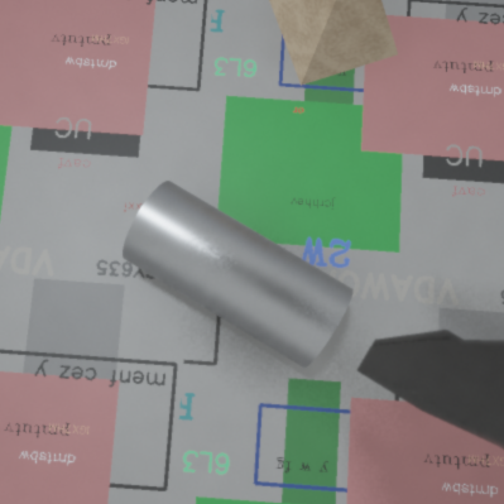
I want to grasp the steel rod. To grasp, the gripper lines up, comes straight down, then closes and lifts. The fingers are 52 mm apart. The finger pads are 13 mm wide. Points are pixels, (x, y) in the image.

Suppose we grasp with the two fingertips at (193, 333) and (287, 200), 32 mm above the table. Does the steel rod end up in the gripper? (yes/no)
no
